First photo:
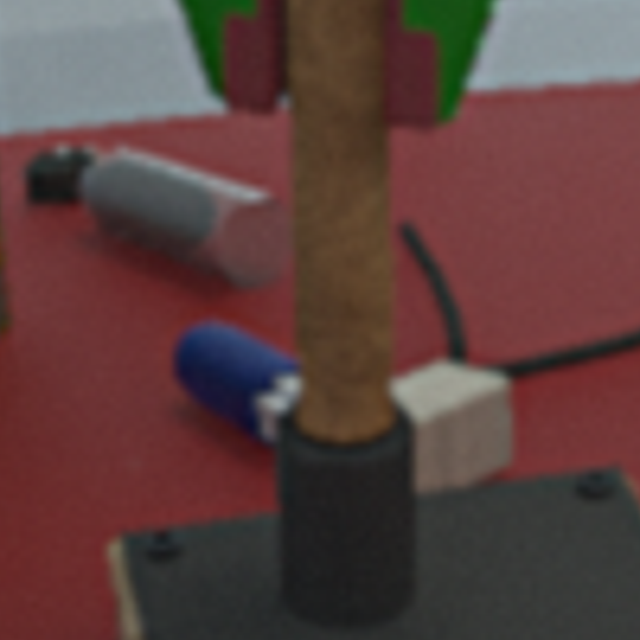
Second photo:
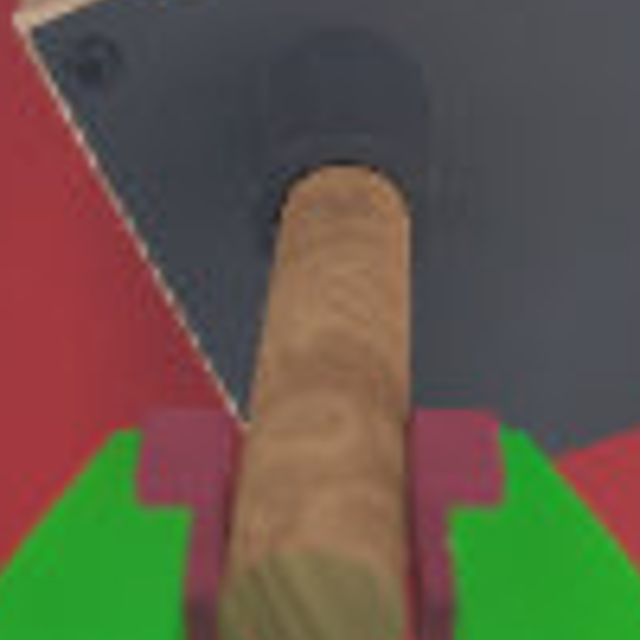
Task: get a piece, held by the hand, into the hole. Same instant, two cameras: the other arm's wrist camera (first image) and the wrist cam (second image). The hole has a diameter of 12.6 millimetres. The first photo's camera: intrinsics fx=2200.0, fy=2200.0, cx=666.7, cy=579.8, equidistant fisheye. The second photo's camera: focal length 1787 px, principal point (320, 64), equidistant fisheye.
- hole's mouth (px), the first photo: (344, 422)
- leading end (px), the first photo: (346, 418)
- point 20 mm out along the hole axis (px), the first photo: (342, 283)
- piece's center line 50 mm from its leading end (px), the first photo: (339, 37)
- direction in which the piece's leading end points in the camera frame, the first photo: [-0.05, 0.86, 0.52]
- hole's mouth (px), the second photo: (342, 220)
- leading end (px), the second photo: (344, 224)
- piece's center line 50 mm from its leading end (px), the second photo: (321, 514)
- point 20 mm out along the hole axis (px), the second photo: (340, 332)
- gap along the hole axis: 0.7 mm
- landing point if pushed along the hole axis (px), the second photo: (344, 221)
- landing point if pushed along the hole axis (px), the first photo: (346, 422)
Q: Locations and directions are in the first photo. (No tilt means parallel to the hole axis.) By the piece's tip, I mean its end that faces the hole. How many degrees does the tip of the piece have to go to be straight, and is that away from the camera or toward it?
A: 5°, away from the camera
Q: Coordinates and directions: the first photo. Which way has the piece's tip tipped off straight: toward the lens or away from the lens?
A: Toward the lens, by 5°.
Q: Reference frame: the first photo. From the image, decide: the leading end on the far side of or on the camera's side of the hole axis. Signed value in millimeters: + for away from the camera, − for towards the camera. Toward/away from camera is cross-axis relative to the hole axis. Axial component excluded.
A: -0.2
